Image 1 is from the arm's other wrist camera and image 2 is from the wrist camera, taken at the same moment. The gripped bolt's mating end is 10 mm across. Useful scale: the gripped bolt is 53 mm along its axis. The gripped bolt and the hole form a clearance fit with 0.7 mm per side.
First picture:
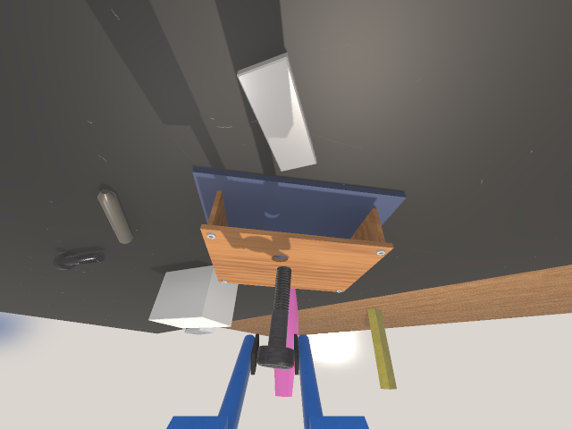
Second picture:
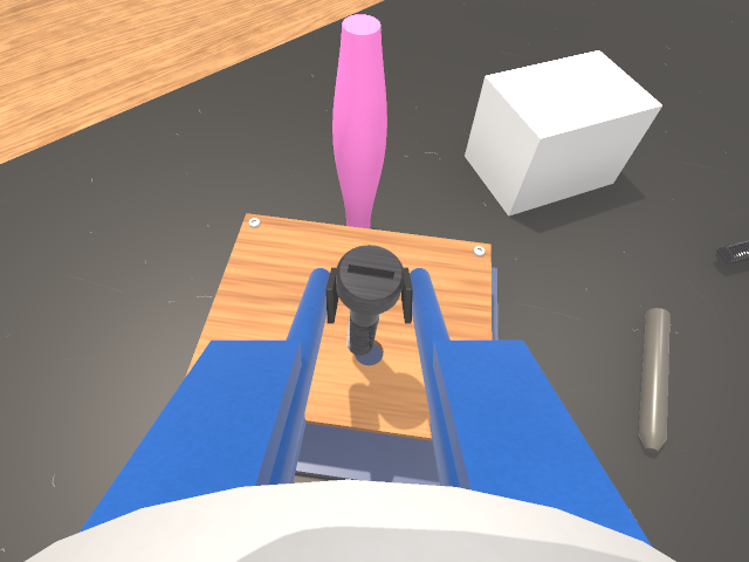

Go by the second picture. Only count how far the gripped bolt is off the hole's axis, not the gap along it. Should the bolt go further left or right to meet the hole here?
right

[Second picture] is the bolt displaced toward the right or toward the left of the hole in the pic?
toward the left

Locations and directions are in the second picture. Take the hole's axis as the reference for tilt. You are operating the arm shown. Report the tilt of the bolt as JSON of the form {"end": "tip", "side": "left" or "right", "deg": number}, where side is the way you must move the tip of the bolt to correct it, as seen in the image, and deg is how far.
{"end": "tip", "side": "right", "deg": 2.7}

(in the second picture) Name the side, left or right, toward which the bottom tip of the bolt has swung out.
left

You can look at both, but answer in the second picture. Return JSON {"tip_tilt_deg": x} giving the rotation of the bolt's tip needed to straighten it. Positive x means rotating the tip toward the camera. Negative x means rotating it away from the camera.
{"tip_tilt_deg": 4.2}
